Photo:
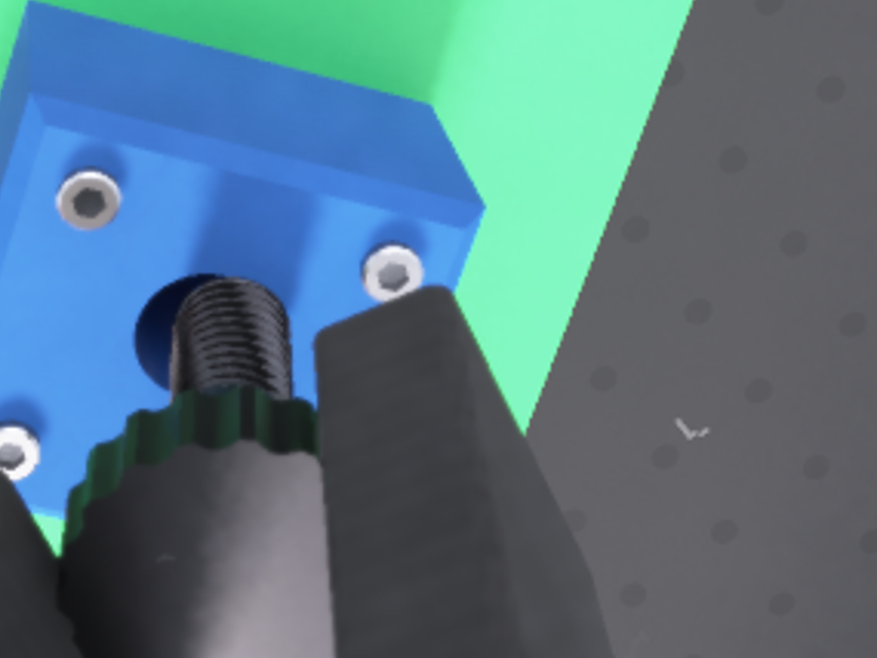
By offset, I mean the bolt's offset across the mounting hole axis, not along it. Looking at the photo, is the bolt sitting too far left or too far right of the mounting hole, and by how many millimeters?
Too far right, 2.1 mm
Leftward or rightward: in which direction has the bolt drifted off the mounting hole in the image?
Rightward
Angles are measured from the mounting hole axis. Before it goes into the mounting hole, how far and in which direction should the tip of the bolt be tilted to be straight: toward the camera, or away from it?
2° away from the camera
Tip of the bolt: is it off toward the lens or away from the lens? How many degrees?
Toward the lens, 2°
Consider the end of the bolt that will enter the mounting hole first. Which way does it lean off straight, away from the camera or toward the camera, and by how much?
Toward the camera, 2°
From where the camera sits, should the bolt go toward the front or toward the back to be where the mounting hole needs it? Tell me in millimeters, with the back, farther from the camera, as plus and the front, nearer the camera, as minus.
+0.7 mm
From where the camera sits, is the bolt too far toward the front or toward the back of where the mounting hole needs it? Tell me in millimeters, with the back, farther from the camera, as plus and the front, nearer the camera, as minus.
-0.7 mm
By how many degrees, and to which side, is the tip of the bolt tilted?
6° to the right
